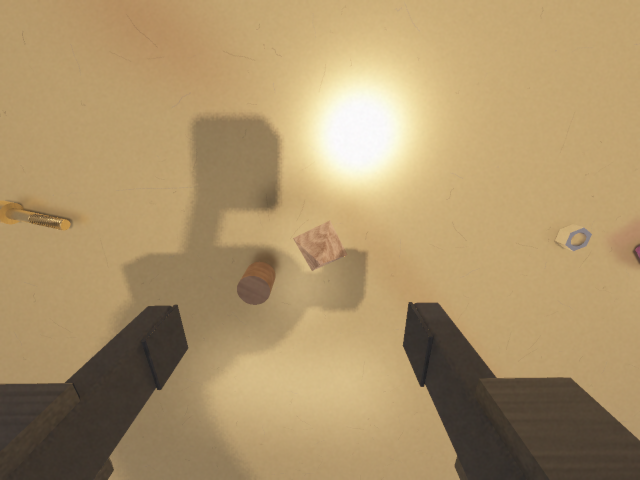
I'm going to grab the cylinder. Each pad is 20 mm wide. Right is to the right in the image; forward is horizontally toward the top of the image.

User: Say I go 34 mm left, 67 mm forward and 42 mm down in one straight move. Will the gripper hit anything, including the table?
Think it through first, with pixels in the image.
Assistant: Path of the gripper's tip: (294, 325) to (221, 138)
Height above the table: 98 mm to 56 mm
Nothing is in the way.
Answer: No.
